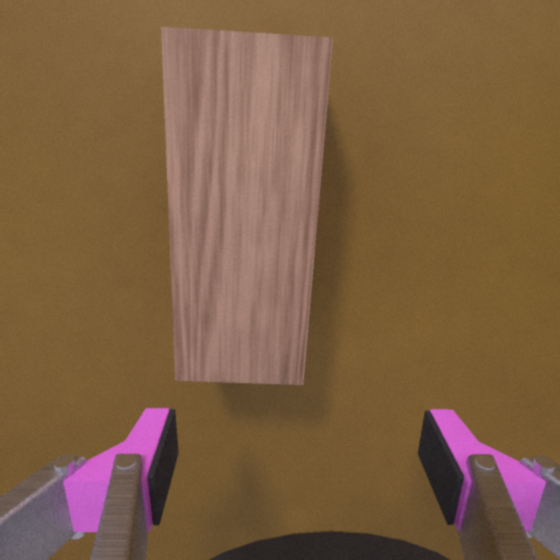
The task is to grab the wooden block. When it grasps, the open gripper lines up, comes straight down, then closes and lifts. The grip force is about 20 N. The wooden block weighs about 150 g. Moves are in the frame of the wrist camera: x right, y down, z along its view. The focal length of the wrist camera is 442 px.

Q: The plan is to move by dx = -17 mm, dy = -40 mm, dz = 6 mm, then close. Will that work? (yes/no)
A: no

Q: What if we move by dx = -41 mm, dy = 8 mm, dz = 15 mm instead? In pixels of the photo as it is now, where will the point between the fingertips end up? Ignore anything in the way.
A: [176, 438]

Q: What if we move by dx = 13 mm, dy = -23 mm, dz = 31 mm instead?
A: [331, 342]

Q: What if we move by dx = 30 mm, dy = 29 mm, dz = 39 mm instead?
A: [369, 470]

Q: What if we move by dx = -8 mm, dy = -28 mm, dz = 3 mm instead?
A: [273, 340]
